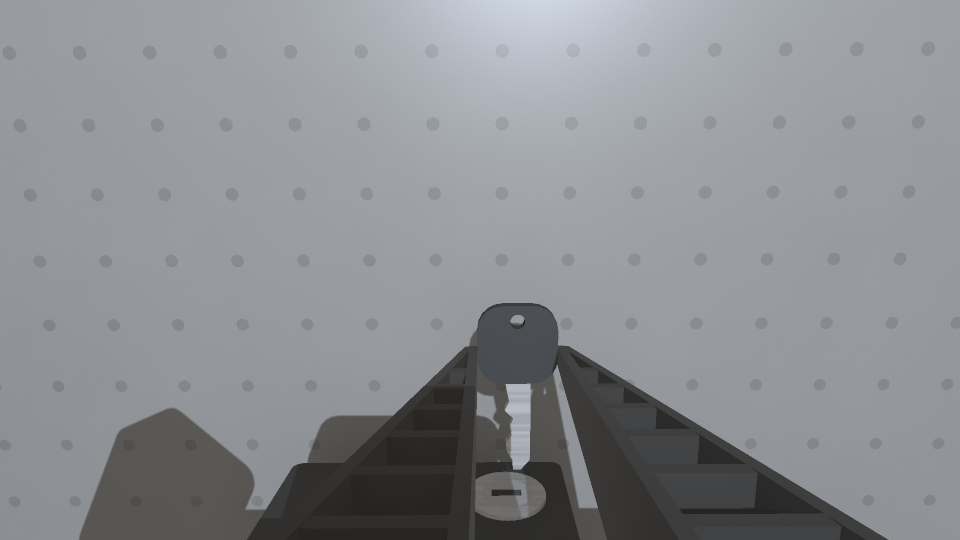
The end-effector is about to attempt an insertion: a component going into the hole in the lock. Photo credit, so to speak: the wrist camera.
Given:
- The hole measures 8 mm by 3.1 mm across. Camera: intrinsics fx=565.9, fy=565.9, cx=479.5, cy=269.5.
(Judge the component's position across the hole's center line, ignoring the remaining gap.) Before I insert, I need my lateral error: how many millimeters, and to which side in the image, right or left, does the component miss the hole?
2.8 mm, right
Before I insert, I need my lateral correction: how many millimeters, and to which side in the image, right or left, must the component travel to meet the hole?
2.8 mm, left
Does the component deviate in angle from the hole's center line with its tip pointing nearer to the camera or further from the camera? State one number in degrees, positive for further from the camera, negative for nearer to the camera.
0.0
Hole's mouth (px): (506, 492)
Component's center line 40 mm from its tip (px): (517, 332)
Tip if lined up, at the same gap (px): (506, 486)
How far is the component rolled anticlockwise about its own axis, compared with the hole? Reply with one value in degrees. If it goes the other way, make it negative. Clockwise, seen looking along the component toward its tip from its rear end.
0.0
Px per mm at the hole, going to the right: 3.7
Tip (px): (516, 467)
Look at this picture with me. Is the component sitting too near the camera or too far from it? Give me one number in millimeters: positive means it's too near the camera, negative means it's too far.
-10.0 mm
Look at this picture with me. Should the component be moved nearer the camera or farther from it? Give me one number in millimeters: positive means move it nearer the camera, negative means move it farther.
+10.0 mm
